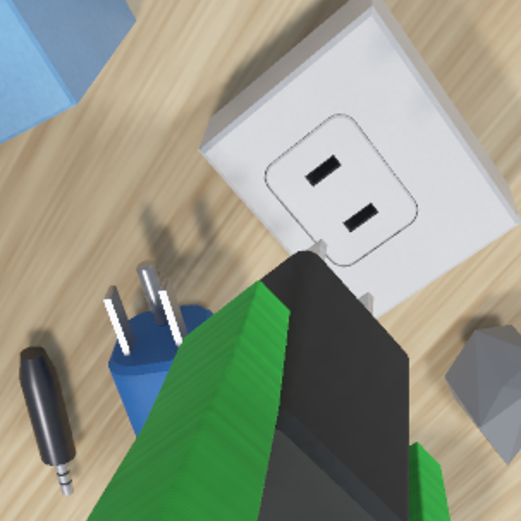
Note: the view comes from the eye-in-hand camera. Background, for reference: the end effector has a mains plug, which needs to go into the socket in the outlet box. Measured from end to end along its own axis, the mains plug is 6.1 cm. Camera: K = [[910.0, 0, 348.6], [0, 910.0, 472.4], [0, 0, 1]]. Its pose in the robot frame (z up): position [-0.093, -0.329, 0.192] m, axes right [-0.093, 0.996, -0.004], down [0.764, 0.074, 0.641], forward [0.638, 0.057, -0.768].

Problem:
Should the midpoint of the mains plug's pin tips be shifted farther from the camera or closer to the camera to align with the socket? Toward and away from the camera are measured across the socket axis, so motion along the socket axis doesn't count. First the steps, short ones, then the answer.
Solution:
Tip at (334, 277), socket at (342, 194)
Gap along the axis ≈ 38.0 mm
Pushed straight in, it lands at (337, 189)
Its miss has a component of 4.6 px closer to the camera
Scale that way ≈ 4.65 px/mm
Offset = 4.6 / 4.65 = 1.0 mm
=> Farther
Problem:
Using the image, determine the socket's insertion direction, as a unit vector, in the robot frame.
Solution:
[0.00, 0.00, -1.00]
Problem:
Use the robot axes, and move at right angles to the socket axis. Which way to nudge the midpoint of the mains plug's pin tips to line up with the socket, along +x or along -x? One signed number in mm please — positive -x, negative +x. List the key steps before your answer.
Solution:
Move right ≈ 1.0 mm, along [-0.06, 1.00, 0.00]
Move farther from the camera ≈ 1.0 mm, along [1.00, 0.06, 0.00]
x: 1.0 × -0.06 + 1.0 × 1.0 = 0.9 mm
=> -0.9
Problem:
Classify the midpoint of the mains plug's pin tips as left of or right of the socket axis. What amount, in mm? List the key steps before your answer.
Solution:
Tip at (334, 277), socket at (342, 194)
Gap along the axis ≈ 38.0 mm
Pushed straight in, it lands at (337, 189)
Its miss has a component of 4.8 px left
Scale that way ≈ 4.82 px/mm
Offset = 4.8 / 4.82 = 1.0 mm
=> Left, 1.0 mm
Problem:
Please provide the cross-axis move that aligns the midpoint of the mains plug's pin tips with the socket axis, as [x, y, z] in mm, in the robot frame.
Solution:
[0.9, 1.0, 0.0]
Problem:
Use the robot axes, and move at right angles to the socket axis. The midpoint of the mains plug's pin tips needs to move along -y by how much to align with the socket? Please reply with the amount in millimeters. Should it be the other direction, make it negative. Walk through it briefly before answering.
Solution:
Move right ≈ 1.0 mm, along [-0.06, 1.00, 0.00]
Move farther from the camera ≈ 1.0 mm, along [1.00, 0.06, 0.00]
y: 1.0 × 1.0 + 1.0 × 0.06 = 1.1 mm
=> -1.1
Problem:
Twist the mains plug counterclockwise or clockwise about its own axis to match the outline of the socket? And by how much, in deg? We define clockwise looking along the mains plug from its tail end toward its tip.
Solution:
Clockwise, 2°
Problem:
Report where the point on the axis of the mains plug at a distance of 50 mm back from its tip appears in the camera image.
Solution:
(310, 456)
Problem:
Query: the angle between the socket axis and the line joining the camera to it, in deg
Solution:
23°
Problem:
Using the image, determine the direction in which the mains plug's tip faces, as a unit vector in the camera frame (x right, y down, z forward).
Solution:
[0.05, -0.64, 0.77]
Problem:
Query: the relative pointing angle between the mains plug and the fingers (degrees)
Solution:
3°
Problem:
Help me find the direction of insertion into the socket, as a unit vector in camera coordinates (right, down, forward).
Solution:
[0.00, -0.64, 0.77]
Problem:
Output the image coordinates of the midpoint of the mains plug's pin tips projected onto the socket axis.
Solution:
(340, 282)
